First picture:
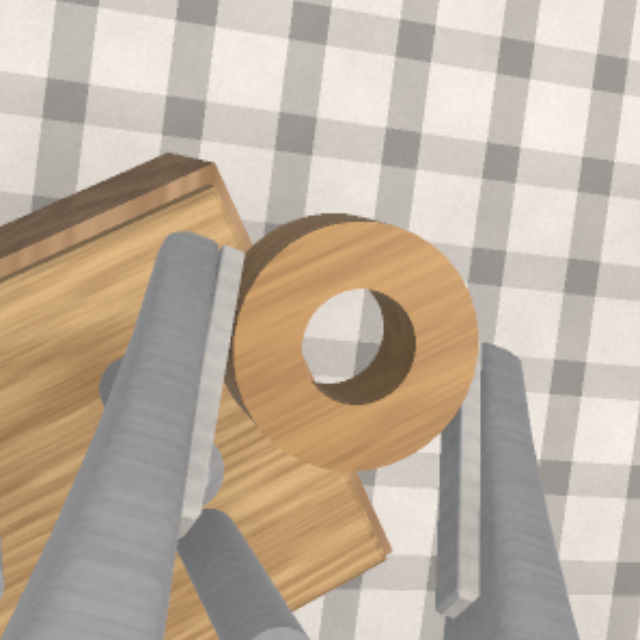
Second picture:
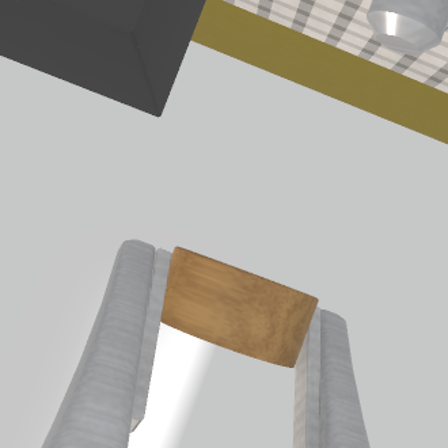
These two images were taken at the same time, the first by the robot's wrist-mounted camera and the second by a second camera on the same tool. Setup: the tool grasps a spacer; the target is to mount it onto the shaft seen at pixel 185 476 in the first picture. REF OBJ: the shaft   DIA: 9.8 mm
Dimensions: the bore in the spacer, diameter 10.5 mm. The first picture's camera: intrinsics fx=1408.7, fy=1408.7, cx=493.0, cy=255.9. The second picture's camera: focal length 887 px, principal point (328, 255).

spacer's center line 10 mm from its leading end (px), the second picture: (223, 336)
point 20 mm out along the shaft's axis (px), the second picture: (341, 193)
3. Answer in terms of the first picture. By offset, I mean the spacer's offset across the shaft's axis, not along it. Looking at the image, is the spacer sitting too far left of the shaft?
No
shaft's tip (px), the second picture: (397, 44)
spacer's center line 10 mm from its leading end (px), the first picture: (357, 346)
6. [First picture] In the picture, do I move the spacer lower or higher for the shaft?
Move it lower in the picture.
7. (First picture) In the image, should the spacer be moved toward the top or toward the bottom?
Bottom
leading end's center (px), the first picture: (331, 329)
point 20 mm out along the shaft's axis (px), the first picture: (213, 523)
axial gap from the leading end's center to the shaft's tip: 32.9 mm
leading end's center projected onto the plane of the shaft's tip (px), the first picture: (263, 288)
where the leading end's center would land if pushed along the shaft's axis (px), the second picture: (325, 66)
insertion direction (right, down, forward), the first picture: [-0.35, -0.10, 0.93]
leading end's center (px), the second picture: (247, 272)
